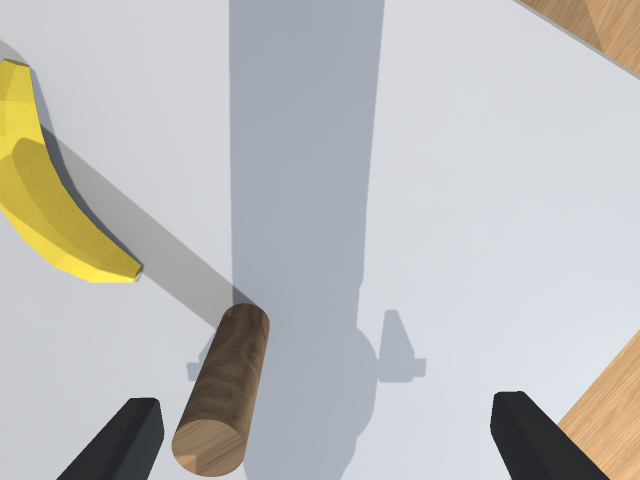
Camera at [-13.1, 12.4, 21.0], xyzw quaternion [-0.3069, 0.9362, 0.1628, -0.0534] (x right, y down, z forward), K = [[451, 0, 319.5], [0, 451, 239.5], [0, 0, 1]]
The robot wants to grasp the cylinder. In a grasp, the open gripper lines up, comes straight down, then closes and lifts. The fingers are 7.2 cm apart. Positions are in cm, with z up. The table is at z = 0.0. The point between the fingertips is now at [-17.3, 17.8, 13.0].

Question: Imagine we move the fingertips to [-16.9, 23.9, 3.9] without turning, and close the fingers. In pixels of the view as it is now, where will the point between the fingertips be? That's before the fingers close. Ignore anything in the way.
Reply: [233, 355]

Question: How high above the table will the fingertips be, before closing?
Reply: 3.9 cm

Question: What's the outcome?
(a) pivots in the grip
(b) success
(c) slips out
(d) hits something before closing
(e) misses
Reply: b
